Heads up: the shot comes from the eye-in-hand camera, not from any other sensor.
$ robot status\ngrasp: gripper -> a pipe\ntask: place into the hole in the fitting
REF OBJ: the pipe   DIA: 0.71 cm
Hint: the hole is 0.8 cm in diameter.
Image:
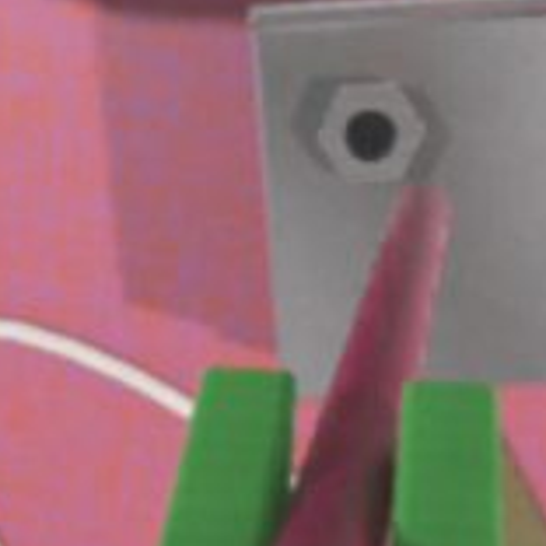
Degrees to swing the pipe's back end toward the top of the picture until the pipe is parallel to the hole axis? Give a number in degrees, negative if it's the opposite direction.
-1
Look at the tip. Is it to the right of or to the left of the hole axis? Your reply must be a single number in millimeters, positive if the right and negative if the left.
6.9
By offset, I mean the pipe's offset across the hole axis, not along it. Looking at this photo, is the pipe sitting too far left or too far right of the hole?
It's sitting too far right.
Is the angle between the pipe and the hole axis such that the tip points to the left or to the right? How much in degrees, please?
Right, 4°
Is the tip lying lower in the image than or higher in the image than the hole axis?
Lower
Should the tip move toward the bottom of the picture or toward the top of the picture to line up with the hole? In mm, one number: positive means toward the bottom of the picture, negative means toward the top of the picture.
-2.5
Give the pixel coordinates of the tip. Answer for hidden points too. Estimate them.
[421, 209]
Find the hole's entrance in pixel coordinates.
[370, 136]
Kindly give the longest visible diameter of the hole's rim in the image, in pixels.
54 px
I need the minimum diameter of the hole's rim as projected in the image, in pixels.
53 px
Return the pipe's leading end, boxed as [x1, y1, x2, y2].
[393, 182, 449, 237]
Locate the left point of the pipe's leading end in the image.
[393, 209]
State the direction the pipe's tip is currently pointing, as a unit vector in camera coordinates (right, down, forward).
[0.03, -0.20, 0.98]
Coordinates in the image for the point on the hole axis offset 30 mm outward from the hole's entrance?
[368, 176]
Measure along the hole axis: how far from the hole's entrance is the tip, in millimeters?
Unclear from nearly end-on: roughly 36 to 63 mm. A side view would settle it.
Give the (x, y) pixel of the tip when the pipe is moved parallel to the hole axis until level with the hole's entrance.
[417, 152]
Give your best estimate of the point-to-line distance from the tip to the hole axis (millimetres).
7.3 mm
